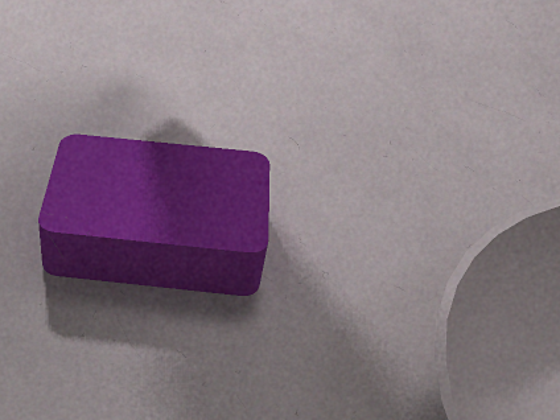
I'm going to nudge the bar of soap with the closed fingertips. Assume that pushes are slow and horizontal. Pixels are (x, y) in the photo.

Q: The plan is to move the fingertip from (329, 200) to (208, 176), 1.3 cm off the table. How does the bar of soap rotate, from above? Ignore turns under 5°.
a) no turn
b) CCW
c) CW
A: b
